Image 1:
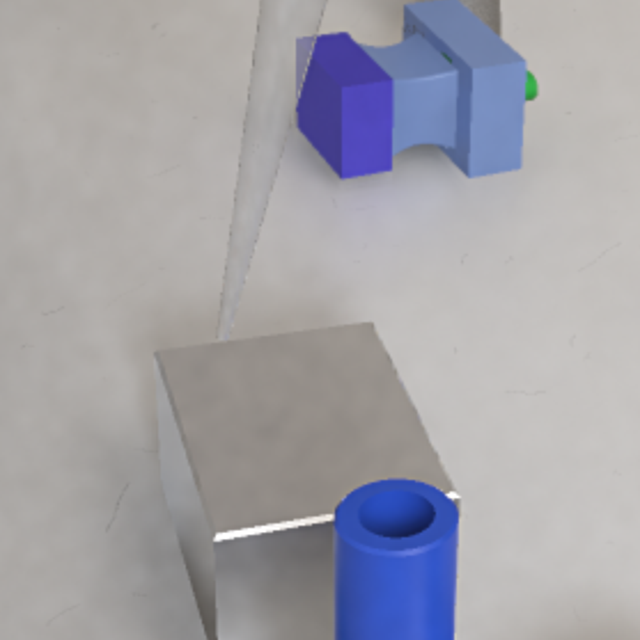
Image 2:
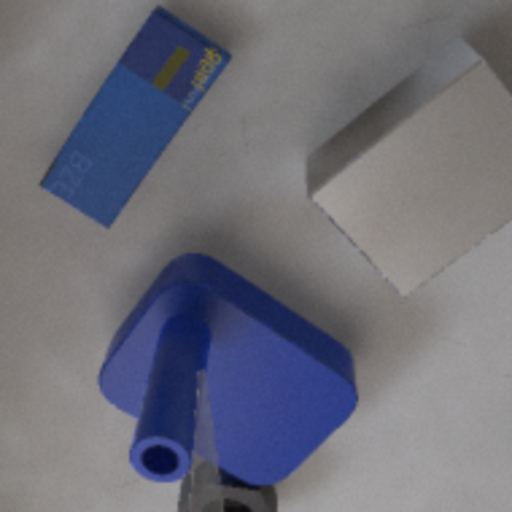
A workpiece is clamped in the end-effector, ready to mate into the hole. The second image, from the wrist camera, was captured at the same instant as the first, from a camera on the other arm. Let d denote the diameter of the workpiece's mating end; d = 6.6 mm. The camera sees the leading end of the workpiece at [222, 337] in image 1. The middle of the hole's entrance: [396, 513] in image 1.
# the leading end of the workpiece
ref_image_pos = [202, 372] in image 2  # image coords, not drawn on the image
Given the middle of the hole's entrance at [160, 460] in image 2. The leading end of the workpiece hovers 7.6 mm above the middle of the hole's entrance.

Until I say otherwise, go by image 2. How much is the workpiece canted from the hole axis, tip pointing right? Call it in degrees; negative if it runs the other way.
-8

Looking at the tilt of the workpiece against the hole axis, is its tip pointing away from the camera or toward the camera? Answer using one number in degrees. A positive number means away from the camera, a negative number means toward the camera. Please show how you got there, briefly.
Tip at [202, 372]
20 mm back along its center line: [204, 465]
If it were straight, that would be at [190, 448]
The difference has a component of 15.0 px away from the camera
At about 5.12 px/mm, that's 15.0 / 5.12 = 2.9 mm
Its tail end leans asin(2.9 / 20) = 8° that way, so its tip points toward the camera
Answer: -8

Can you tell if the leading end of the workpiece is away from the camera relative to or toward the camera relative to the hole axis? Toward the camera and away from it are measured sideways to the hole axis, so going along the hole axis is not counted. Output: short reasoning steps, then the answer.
Image 2: tip at [202, 372], hole at [160, 460]
Image 1: tip at [222, 337], hole at [396, 513]
Let g be the gap along the axis, d the offset away from image 2's camera, and s the offset to the right in image 2
s ≈ 4.6 mm
In image 2 it looks -15.7 mm out along the axis: 0.66 g + 0.75 d - 0.02 s = -15.7
In image 1 it looks 18.8 mm out along the axis: 0.79 g - 0.38 d + 0.48 s = 18.8
Solving: g = 7.7 mm, d = -27.6 mm
Answer: Toward

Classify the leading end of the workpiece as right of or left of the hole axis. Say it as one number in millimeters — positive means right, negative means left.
4.6
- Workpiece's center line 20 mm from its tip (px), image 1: [256, 174]
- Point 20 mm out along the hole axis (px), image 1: [399, 347]
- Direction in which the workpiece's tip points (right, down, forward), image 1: [-0.29, 0.85, 0.43]
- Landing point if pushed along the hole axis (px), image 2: [206, 348]
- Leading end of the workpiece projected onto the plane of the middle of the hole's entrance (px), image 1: [224, 395]
